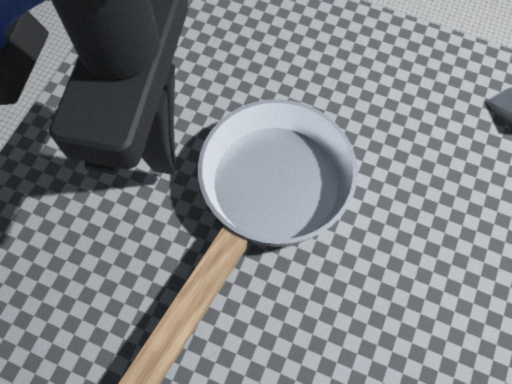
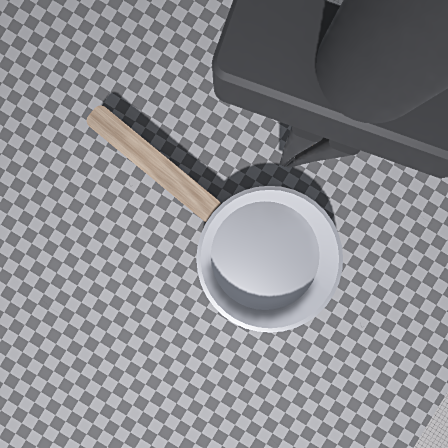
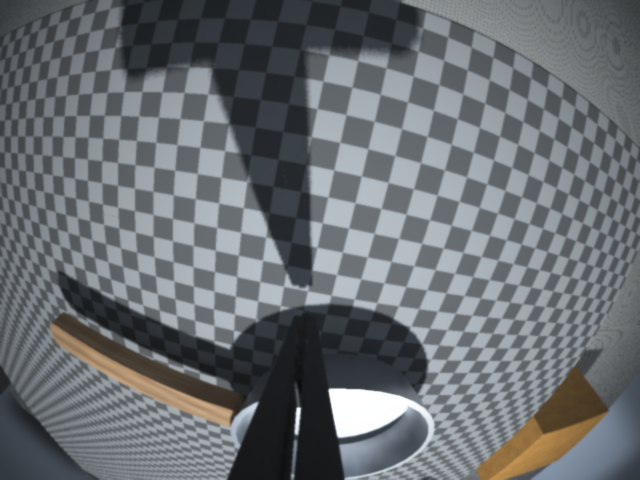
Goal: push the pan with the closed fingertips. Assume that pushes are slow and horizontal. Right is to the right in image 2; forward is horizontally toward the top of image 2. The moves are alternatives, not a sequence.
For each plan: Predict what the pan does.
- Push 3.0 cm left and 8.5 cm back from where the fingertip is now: It slides along with almost no turn.
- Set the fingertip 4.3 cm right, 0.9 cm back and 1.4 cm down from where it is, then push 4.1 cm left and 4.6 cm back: It slides along with almost no turn.
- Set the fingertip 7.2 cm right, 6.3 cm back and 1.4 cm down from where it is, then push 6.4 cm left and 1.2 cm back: It slides along with almost no turn.
